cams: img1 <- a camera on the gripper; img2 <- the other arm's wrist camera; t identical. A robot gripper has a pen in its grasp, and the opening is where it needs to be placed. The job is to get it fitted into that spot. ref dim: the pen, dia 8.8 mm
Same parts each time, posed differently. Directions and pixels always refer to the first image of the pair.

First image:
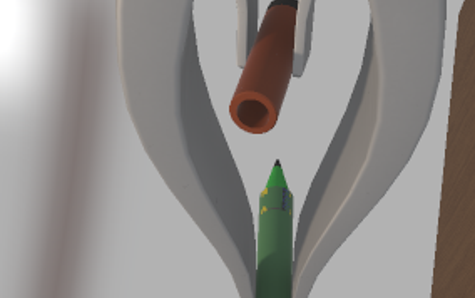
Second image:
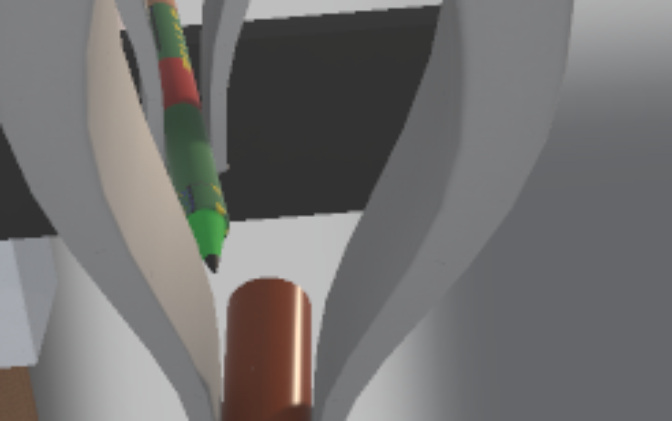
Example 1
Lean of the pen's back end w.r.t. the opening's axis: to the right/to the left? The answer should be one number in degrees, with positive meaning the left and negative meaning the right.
-11.2
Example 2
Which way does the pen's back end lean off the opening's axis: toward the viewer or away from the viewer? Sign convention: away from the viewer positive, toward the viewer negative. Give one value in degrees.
3.7
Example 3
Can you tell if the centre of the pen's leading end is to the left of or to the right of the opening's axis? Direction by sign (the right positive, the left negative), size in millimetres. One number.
10.2
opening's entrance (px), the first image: (253, 114)

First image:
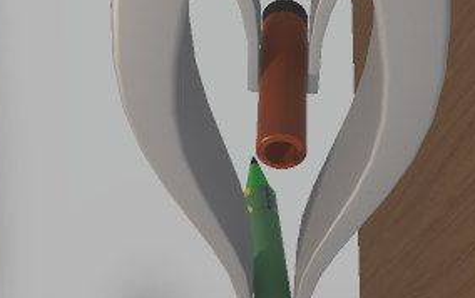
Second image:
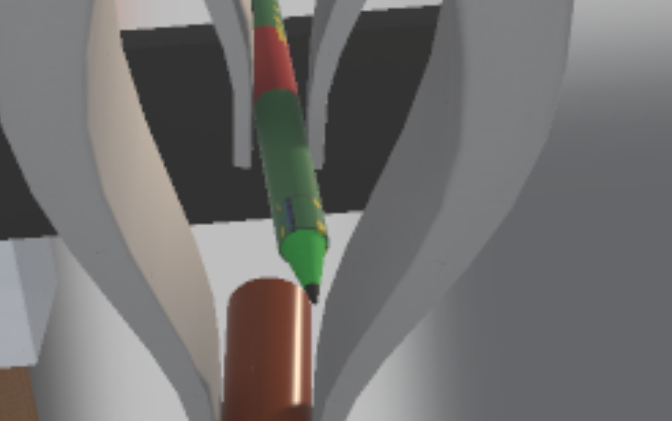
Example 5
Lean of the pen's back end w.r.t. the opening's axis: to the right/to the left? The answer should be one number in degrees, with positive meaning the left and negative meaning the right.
-8.1
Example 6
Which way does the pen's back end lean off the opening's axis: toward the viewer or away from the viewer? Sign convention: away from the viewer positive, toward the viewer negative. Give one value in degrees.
-2.7
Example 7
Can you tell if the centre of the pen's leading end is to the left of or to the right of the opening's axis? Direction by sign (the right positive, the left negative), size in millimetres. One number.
-7.3
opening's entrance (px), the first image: (281, 153)

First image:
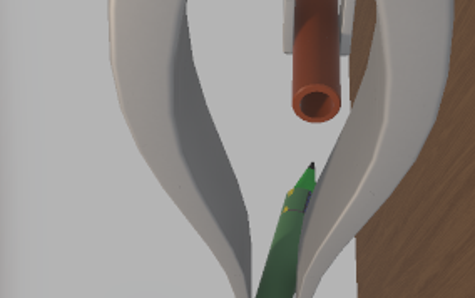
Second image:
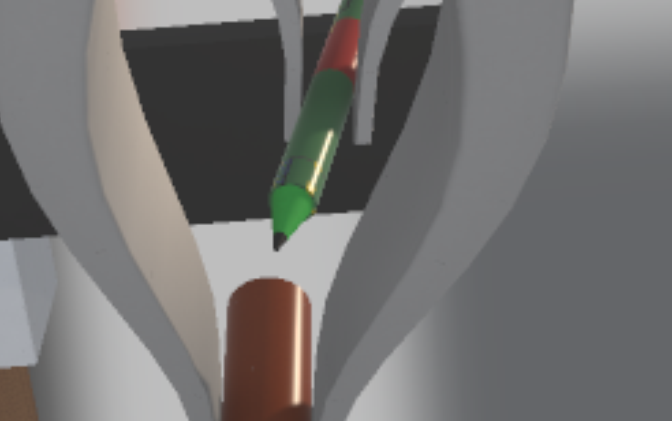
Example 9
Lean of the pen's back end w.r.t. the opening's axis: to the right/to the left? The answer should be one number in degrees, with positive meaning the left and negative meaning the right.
12.0
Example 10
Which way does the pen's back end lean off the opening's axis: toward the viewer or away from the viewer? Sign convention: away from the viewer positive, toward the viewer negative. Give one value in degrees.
0.1
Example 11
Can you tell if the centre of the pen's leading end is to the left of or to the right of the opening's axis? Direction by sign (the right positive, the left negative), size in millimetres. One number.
-1.0
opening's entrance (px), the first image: (316, 105)

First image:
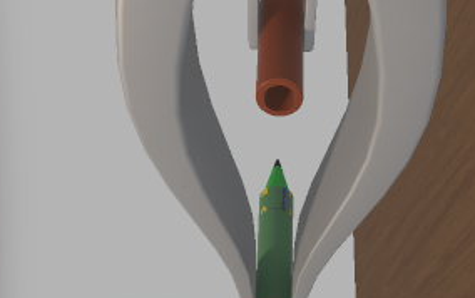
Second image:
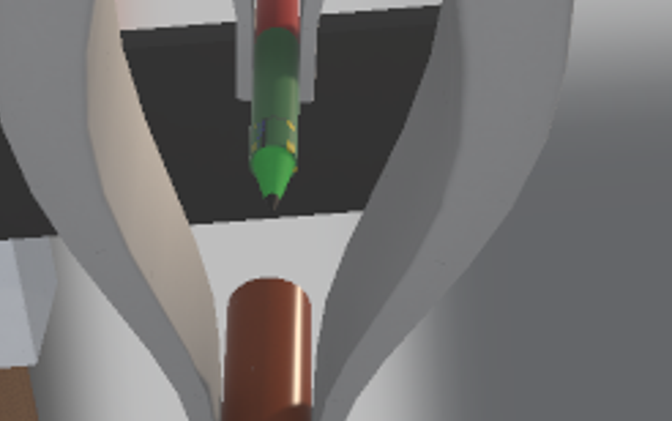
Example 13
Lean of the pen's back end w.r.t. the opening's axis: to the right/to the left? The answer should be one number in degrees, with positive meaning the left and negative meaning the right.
0.0
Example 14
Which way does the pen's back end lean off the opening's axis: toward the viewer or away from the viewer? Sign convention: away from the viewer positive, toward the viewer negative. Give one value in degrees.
0.0
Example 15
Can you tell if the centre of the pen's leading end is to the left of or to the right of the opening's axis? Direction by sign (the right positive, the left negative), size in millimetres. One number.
0.0
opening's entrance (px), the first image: (279, 98)

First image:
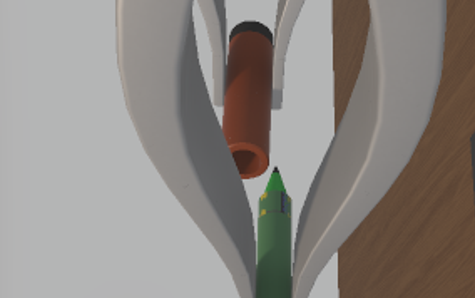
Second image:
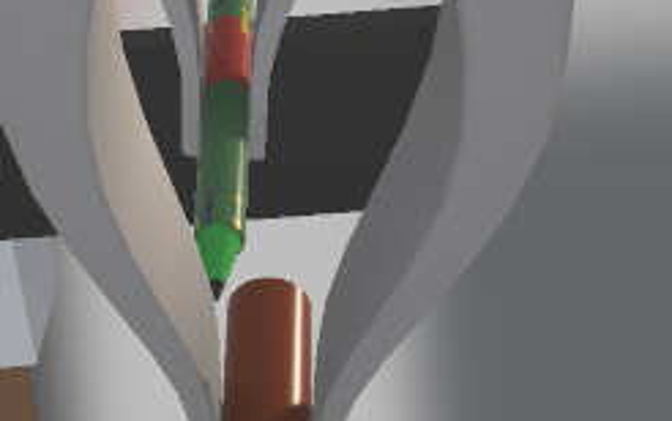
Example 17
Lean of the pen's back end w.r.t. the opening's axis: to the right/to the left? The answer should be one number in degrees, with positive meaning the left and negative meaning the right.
-0.4
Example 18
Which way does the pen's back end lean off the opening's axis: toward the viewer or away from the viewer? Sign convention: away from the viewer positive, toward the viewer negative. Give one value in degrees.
-3.7
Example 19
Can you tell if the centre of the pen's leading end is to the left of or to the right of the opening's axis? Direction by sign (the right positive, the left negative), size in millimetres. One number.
8.6
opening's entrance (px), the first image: (244, 162)
